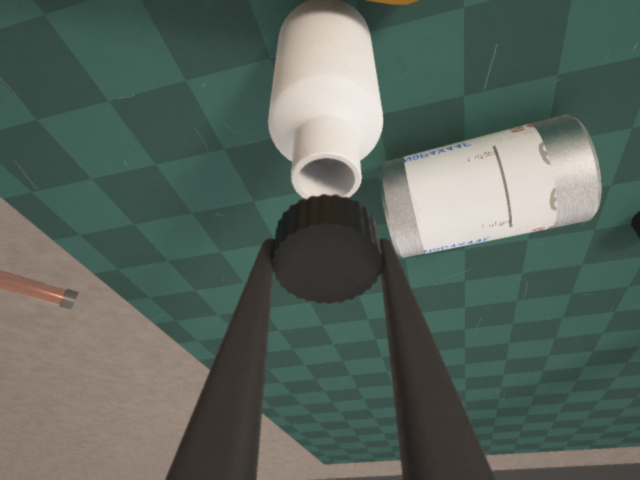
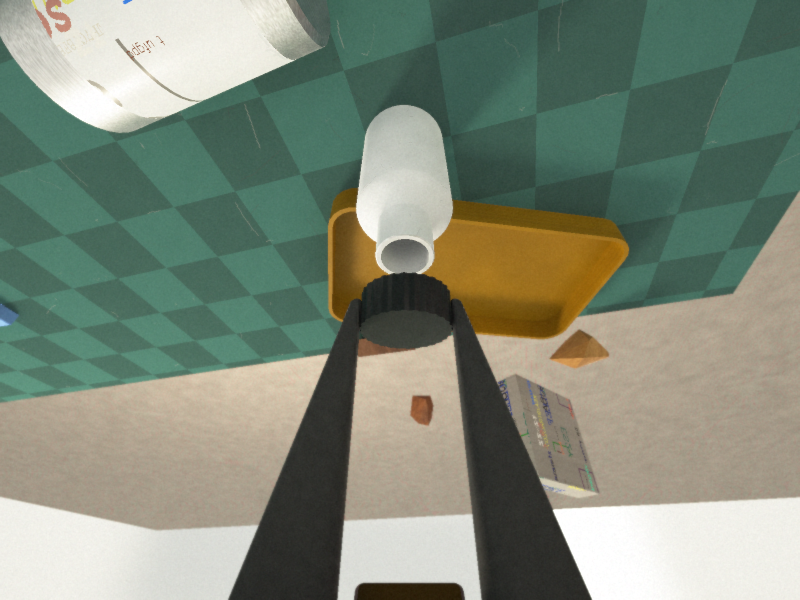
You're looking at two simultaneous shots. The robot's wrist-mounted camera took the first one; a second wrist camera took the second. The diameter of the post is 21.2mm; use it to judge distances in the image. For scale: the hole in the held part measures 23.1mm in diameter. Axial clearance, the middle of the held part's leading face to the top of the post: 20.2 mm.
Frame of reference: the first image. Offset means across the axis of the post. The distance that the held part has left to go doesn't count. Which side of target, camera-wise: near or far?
Far.
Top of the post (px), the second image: [405, 257]
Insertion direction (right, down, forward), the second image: [0.00, -0.76, 0.65]
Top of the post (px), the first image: [326, 180]
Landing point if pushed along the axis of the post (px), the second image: [405, 253]
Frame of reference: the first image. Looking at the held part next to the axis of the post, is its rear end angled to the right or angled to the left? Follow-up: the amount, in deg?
1° right
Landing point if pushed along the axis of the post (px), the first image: [325, 185]
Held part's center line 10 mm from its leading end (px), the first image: [327, 261]
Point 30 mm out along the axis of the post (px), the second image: [405, 325]
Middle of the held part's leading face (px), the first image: [326, 236]
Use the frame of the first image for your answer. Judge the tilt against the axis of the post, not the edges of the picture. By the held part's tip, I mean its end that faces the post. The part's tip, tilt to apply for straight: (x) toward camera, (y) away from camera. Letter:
x
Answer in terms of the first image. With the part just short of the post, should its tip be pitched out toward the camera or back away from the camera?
Out toward the camera
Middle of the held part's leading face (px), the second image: [405, 296]
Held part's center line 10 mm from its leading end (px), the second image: [406, 325]
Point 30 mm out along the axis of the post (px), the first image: [327, 261]
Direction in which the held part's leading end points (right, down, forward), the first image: [-0.01, -0.65, 0.76]
